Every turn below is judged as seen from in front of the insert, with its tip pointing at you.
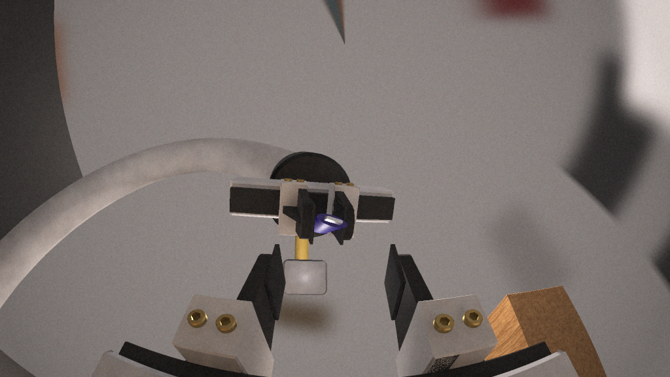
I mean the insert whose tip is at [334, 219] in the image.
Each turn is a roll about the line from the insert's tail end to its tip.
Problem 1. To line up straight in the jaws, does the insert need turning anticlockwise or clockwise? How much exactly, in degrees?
Anticlockwise, 16 degrees
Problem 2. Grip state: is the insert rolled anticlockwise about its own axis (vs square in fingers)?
No
